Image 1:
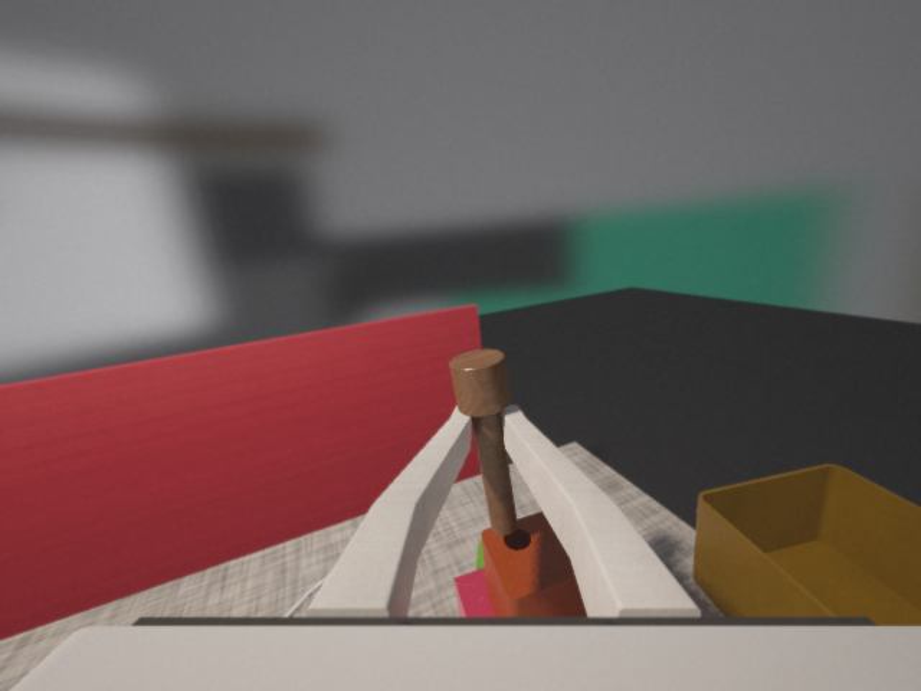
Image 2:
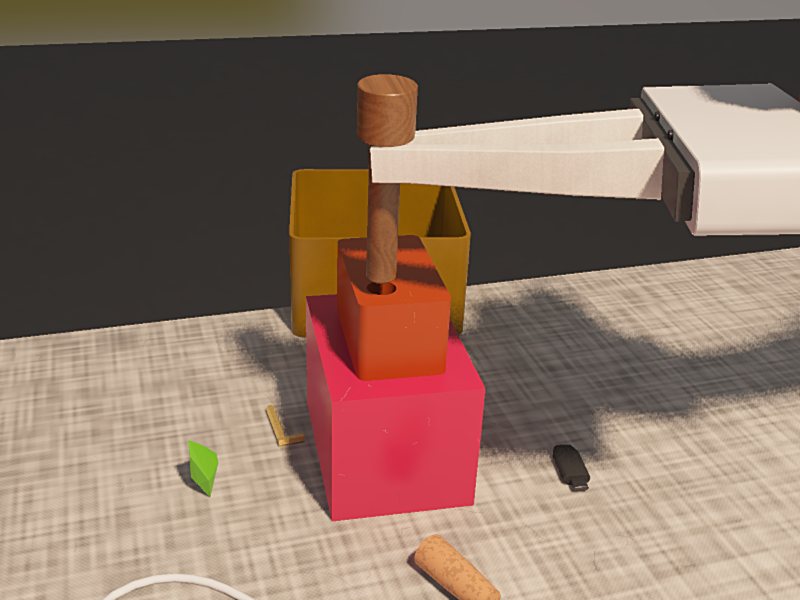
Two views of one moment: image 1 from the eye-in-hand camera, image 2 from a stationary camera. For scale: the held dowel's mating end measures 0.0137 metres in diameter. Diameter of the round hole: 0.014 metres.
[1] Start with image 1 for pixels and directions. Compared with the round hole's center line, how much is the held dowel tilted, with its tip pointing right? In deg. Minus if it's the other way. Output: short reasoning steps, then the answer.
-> Tip at [504, 526]
50 mm back along its center line: [490, 440]
If it were straight, that would be at [497, 438]
The difference has a component of 6.8 px left
At about 2.14 px/mm, that's 6.8 / 2.14 = 3.2 mm
Its top leans asin(3.2 / 50) = 4° that way, so its tip points right
Final answer: 4
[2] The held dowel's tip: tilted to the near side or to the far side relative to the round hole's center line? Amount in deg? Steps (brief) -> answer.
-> If it were straight, the held dowel would be seen about 48° from end-on
It's seen about 47° from end-on
Its top leans 48 - 47 = 1° to the near side, so its tip points to the far side
Final answer: 1° to the far side
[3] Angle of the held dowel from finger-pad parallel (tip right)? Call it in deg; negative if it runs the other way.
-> 9
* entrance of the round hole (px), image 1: [517, 539]
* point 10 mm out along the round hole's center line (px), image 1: [516, 523]
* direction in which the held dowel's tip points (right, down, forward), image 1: [0.15, 0.95, 0.28]
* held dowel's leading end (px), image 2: [381, 277]
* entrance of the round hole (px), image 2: [381, 288]
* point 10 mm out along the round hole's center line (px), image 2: [382, 268]
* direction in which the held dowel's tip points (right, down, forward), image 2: [-0.04, 0.84, 0.53]
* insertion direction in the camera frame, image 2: [-0.04, 0.88, 0.48]
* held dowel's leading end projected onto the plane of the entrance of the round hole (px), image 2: [380, 293]
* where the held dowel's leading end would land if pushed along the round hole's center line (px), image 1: [505, 540]
